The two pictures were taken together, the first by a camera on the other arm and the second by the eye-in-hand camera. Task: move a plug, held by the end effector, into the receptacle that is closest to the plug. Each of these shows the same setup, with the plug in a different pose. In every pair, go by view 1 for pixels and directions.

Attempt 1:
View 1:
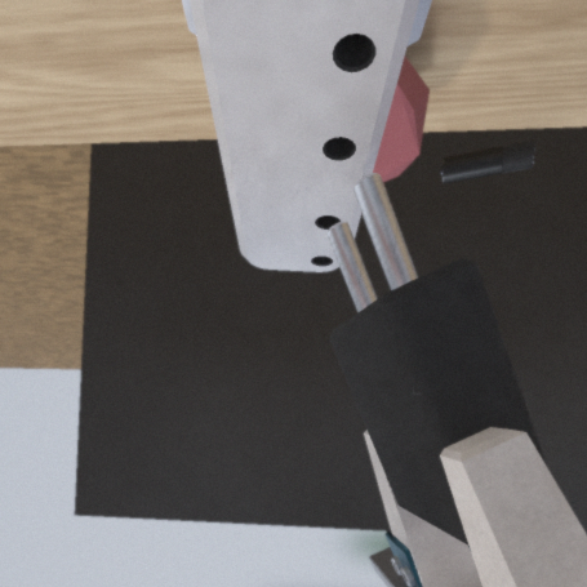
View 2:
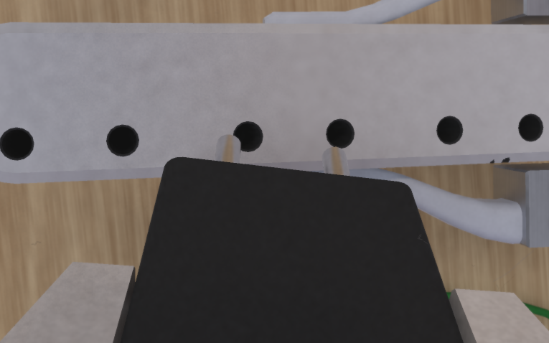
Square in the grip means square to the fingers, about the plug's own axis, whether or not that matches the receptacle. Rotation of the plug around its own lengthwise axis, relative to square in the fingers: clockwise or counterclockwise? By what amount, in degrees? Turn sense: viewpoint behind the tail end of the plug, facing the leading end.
clockwise, 3°
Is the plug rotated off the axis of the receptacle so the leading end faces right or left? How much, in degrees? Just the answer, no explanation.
left, 26°
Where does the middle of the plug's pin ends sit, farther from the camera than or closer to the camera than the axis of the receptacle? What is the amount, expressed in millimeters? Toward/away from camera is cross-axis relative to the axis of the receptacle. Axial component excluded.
farther, 6.0 mm
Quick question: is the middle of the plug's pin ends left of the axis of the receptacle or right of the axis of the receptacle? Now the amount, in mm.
right, 1.5 mm
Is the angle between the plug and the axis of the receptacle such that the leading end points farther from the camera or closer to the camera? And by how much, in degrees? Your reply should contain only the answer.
closer, 15°
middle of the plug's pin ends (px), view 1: (349, 205)
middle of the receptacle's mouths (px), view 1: (345, 107)
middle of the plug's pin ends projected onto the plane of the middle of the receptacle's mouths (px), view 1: (353, 134)

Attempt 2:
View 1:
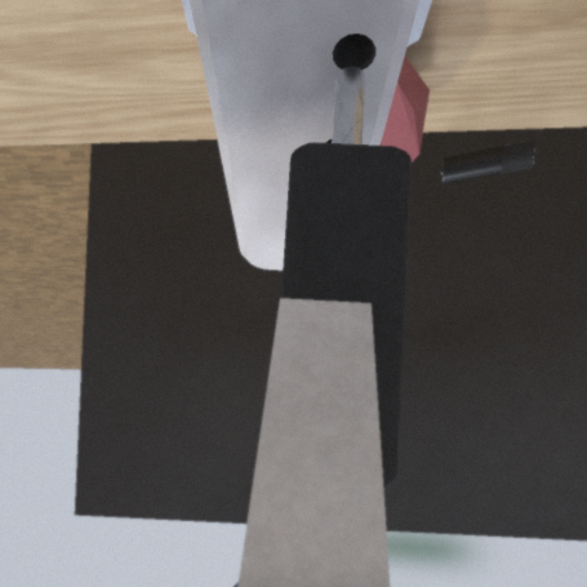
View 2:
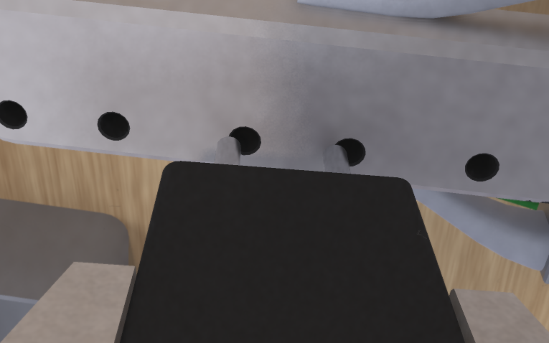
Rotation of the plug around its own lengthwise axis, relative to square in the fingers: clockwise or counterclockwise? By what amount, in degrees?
0°
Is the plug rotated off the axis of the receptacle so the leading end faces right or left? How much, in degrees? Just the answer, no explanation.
0°
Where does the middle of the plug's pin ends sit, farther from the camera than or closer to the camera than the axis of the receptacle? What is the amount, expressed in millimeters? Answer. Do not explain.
farther, 2.6 mm
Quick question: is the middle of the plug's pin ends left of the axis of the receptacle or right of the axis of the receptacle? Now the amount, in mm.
left, 0.2 mm
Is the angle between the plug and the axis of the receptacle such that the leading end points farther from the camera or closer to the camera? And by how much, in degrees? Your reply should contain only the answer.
farther, 4°
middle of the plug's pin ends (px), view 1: (343, 130)
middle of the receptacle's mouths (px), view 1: (345, 107)
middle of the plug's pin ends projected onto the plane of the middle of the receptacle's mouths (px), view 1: (343, 120)

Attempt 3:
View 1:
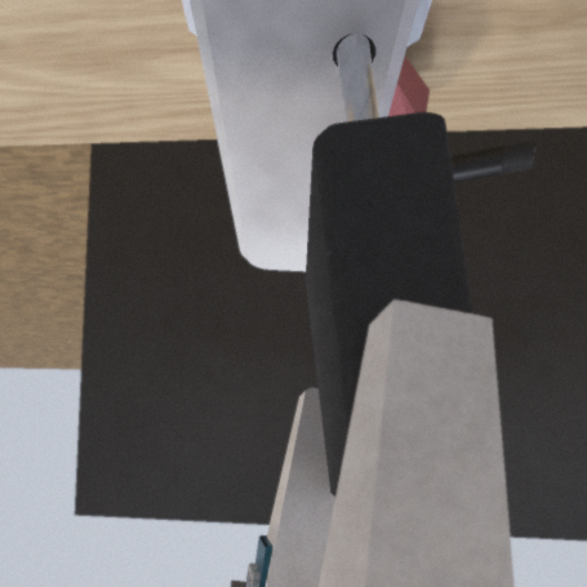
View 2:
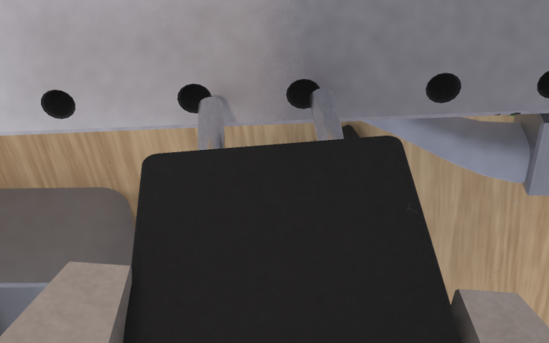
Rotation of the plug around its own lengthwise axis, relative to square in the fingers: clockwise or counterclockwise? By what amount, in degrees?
counterclockwise, 8°
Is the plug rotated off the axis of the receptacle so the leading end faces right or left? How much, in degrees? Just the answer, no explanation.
left, 10°
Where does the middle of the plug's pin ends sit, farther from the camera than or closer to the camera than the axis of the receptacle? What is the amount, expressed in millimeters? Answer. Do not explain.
closer, 3.1 mm
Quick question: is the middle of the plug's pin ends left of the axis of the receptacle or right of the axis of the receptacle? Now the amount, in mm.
left, 0.2 mm
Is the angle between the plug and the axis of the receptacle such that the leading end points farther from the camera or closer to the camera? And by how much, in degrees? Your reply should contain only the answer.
farther, 2°
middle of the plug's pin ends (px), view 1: (344, 106)
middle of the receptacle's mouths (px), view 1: (345, 107)
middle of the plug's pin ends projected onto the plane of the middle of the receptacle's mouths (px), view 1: (345, 91)
